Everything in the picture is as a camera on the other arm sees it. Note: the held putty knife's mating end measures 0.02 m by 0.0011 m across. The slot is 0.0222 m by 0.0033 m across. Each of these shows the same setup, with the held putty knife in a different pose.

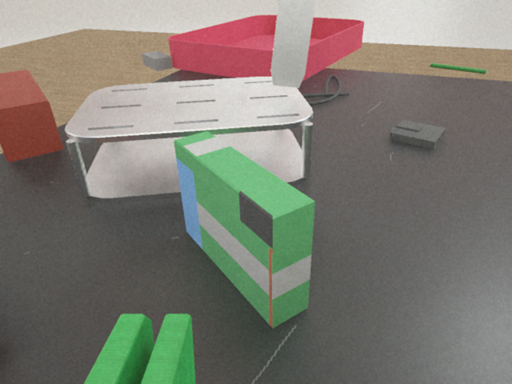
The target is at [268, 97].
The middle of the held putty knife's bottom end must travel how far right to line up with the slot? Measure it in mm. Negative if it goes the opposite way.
-10.0

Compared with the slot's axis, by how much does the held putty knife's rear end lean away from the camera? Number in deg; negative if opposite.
11.9

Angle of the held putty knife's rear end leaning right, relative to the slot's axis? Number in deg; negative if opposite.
6.9

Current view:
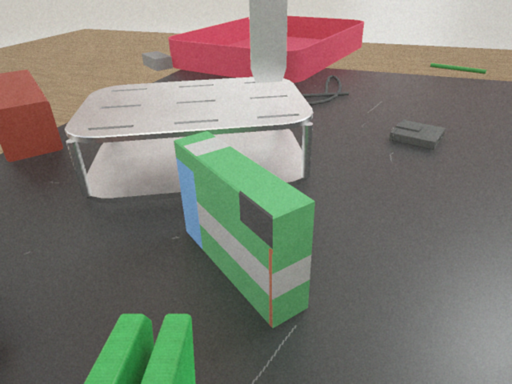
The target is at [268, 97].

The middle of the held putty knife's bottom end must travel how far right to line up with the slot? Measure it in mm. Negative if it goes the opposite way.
0.0

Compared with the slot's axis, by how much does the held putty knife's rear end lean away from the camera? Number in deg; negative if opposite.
0.0

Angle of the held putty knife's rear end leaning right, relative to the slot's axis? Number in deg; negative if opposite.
0.0

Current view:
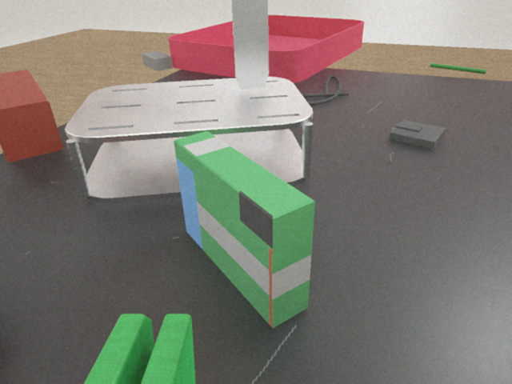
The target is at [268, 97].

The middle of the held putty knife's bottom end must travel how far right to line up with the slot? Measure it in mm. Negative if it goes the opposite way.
9.5

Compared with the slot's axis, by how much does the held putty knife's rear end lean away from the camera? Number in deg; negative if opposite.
-1.5

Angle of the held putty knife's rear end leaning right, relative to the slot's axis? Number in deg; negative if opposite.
-0.2
